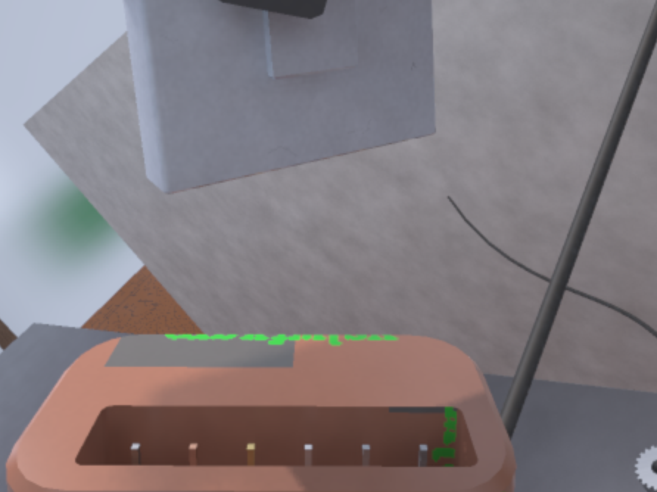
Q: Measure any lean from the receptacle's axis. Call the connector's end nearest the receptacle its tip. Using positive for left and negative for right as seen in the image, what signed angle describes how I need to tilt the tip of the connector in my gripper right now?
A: 4°

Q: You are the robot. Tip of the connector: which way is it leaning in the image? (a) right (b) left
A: a

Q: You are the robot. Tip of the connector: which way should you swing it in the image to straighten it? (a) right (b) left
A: b

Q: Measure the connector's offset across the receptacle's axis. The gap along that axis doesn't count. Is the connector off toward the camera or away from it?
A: away

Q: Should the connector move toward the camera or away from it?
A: toward

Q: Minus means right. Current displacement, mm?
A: -2.8 mm

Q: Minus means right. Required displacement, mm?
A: 2.8 mm

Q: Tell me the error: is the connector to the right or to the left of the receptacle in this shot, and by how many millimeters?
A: To the right, 2.8 millimeters
